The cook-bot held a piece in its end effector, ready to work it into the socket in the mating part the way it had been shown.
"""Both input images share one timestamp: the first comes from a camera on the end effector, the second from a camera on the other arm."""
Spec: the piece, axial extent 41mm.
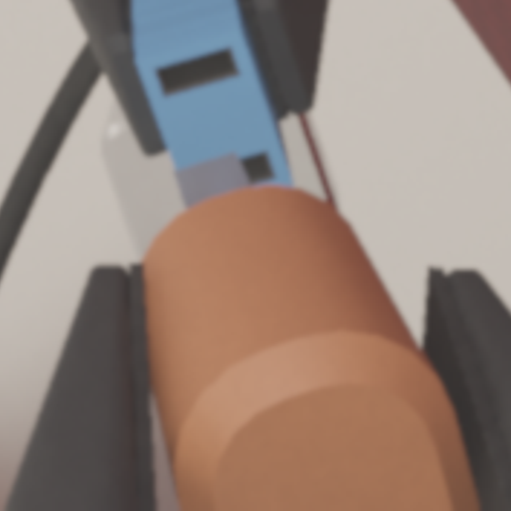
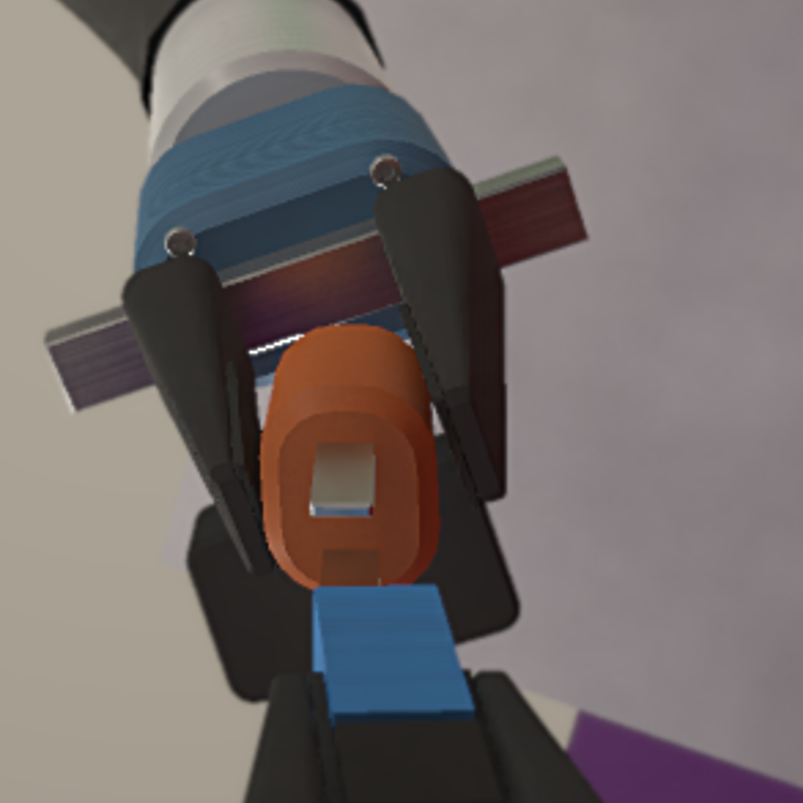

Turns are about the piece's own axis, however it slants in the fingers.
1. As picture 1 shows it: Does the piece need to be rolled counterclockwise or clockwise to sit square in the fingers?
Clockwise
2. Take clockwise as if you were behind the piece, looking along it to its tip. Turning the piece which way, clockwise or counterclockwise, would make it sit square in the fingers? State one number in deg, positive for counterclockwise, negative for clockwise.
-16.3
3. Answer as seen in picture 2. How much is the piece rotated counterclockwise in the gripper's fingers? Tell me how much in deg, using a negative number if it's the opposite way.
-16.3
